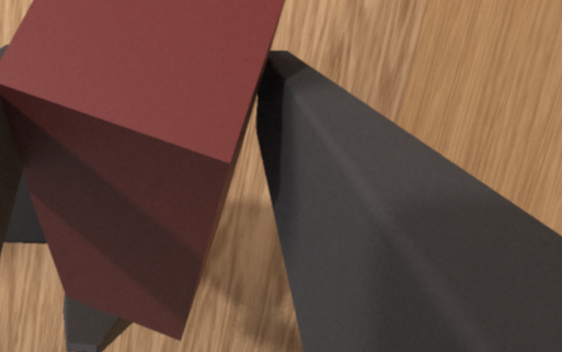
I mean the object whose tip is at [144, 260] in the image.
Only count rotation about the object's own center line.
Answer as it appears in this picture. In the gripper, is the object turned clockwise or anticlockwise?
clockwise
